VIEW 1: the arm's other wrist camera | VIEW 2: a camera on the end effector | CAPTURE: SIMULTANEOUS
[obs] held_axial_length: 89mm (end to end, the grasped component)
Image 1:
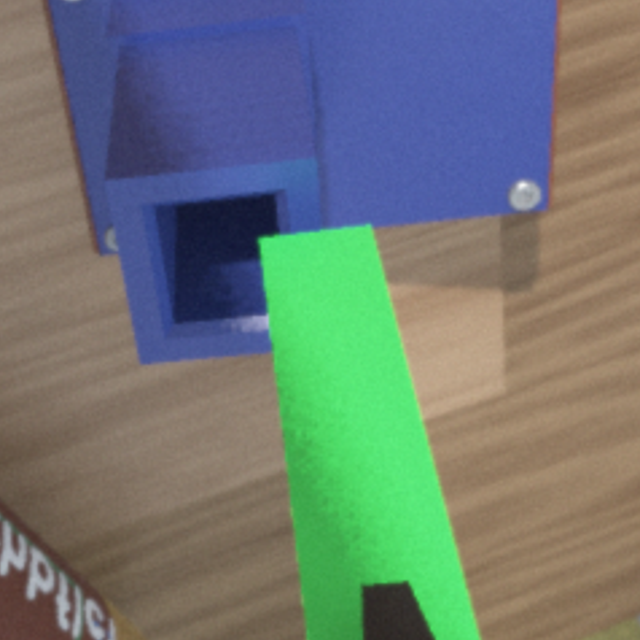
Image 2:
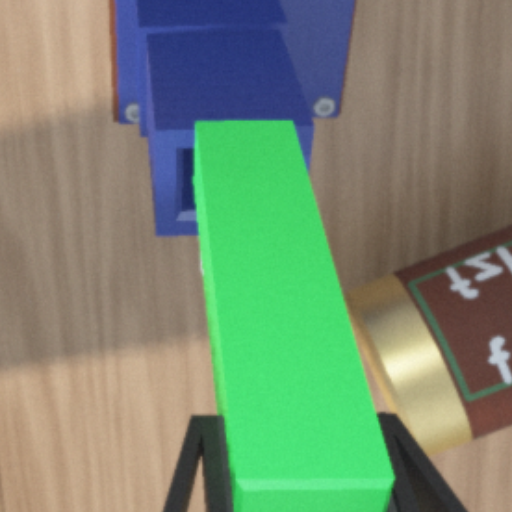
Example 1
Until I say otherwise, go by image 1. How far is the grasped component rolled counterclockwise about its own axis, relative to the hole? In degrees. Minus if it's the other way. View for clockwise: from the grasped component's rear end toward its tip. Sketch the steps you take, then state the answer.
Across its tip, its midline runs from (271,291) to (366,280)
Matched to the hole, that would run from (271,291) to (366,280)
So it's rolled about 0°
Final answer: 0
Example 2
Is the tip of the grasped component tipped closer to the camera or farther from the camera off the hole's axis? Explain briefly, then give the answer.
If it were straight, the grasped component would be seen about 37° from end-on
It's seen about 35° from end-on
Its rear end leans 37 - 35 = 2° closer to the camera, so its tip points farther from the camera
Final answer: farther
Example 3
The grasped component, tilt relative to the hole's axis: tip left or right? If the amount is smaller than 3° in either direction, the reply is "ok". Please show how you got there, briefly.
Tip at (319,286)
50 mm back along its center line: (363,526)
If it were straight, that would be at (352,536)
The difference has a component of 10.9 px right
At about 8.48 px/mm, that's 10.9 / 8.48 = 1.3 mm
Its rear end leans asin(1.3 / 50) = 1° that way, so its tip points left
Final answer: ok
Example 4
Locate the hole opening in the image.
(222,267)
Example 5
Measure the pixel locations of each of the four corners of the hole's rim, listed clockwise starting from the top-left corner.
(153,212), (276,199), (288,319), (173,330)
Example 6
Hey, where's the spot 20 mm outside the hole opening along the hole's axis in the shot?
(225,349)
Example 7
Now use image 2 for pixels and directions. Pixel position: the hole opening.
(231,183)
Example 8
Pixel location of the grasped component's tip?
(241,149)
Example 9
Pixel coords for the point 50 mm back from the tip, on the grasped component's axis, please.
(271,314)
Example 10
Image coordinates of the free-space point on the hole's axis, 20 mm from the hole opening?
(243,240)
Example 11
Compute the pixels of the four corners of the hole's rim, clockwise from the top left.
(183,153), (283,149), (277,212), (182,215)
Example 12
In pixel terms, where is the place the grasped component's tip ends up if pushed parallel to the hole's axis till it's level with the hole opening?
(237,133)
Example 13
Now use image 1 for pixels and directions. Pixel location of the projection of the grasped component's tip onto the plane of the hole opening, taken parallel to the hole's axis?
(315,261)
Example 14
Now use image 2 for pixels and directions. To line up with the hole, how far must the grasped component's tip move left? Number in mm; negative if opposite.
+3.8
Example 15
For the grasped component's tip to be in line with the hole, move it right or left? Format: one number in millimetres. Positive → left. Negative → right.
+3.8
